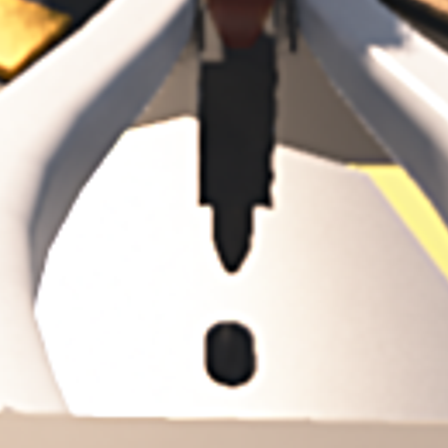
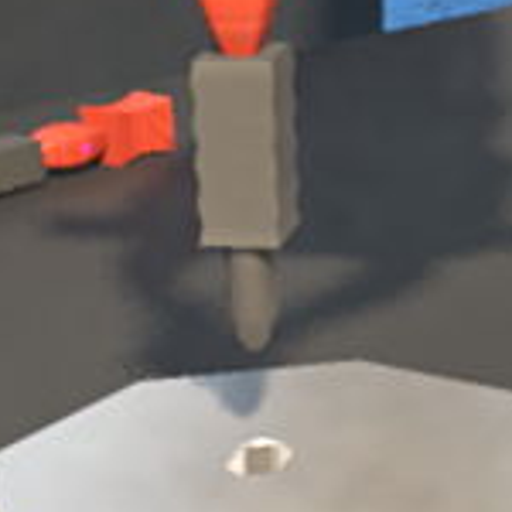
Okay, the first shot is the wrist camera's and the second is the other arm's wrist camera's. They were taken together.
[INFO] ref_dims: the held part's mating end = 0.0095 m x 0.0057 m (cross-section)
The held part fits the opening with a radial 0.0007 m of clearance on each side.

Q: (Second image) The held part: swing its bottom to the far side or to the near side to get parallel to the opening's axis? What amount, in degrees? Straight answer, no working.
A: 0 degrees
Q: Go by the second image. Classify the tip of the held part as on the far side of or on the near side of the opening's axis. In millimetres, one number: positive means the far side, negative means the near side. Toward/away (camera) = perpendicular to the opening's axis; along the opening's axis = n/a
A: 0
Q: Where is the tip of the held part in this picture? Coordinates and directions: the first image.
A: (231, 262)
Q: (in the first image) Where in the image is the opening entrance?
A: (229, 352)
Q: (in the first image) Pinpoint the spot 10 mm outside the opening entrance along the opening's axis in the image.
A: (231, 294)
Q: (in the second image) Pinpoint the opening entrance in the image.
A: (259, 457)
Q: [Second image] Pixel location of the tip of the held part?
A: (255, 343)
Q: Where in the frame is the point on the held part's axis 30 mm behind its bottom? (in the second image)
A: (244, 102)
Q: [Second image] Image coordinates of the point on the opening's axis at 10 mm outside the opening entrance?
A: (256, 385)
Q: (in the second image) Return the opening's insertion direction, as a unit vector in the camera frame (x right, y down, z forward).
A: [0.04, 0.86, 0.51]
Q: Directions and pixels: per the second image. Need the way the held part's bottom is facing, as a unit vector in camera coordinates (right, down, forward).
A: [0.04, 0.86, 0.51]
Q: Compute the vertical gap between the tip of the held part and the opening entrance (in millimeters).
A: 16 mm
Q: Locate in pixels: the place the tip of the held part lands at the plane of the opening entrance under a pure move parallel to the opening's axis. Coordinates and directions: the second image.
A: (261, 456)
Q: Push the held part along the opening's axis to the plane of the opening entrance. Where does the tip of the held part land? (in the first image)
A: (228, 353)
